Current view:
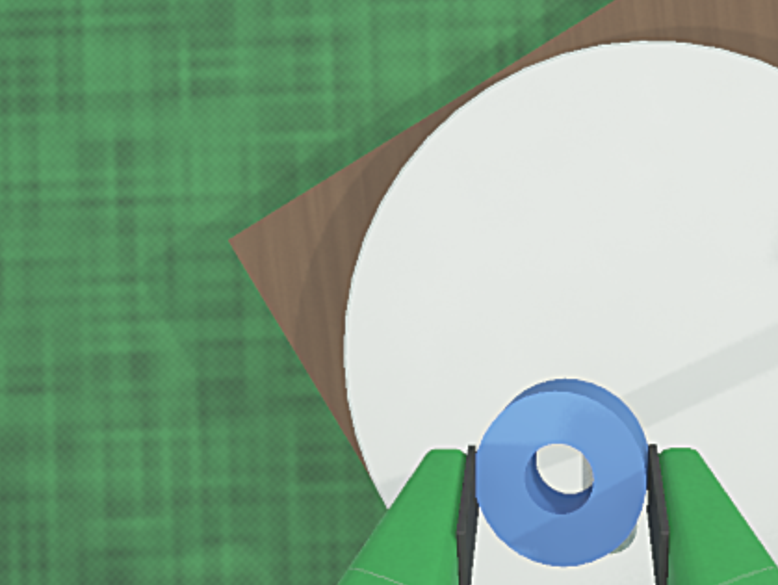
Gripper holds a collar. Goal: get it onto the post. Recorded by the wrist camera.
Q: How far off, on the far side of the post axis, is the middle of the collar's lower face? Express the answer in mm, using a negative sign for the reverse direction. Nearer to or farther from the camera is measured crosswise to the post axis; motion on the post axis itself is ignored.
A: -11.4
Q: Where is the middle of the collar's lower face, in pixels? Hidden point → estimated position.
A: [568, 460]
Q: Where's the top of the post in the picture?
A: [610, 530]
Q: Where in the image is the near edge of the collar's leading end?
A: [565, 378]
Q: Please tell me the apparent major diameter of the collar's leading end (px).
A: 167 px
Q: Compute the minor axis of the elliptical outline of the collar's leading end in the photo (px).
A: 158 px
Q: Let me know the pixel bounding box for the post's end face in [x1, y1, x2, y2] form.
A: [595, 515, 625, 545]
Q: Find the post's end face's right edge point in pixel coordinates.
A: [625, 530]
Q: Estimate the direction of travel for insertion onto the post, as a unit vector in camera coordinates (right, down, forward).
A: [0.02, 0.03, 1.00]
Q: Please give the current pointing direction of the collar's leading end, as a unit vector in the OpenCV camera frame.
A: [0.15, 0.02, 0.99]
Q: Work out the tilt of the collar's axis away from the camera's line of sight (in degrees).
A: 18°
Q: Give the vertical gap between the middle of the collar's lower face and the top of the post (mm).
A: 4.3 mm
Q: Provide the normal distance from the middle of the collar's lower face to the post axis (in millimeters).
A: 12.8 mm
